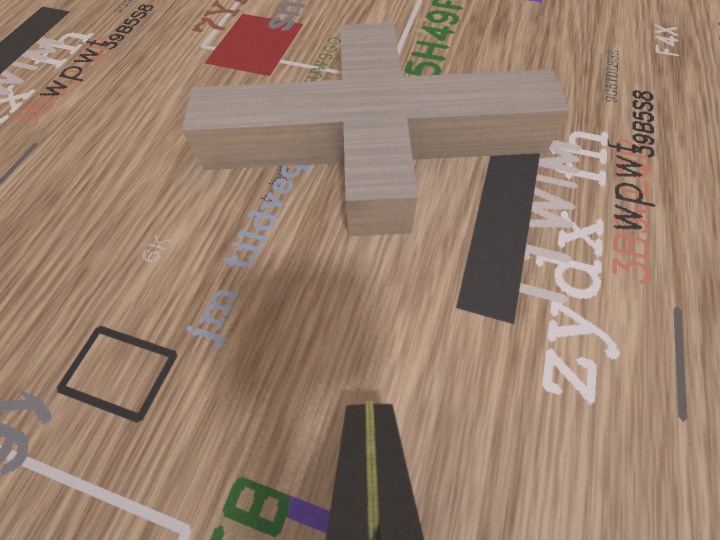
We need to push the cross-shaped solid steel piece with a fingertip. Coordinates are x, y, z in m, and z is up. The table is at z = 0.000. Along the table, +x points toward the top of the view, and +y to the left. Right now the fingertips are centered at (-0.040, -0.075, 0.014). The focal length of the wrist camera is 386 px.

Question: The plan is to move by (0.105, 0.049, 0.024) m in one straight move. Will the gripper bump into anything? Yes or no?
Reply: No
